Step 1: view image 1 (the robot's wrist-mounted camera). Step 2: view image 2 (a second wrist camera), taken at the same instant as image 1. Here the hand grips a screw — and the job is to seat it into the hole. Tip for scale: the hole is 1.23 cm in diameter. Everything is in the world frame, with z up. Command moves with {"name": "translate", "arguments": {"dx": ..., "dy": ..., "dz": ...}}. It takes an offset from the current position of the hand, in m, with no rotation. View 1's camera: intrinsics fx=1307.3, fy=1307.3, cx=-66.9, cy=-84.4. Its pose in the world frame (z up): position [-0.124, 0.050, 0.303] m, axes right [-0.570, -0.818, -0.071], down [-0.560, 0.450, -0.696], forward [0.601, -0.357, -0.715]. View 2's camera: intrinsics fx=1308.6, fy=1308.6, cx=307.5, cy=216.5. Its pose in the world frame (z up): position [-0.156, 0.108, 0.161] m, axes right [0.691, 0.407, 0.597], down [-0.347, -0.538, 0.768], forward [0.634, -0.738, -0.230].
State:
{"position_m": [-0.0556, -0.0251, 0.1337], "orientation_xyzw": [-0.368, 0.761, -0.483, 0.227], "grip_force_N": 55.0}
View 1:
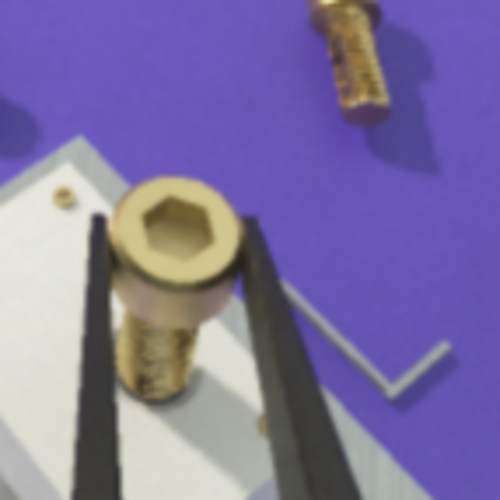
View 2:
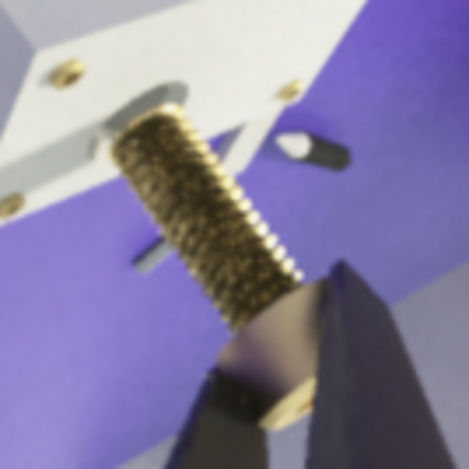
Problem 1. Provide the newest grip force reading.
55.0 N

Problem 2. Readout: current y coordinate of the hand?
-0.0251 m
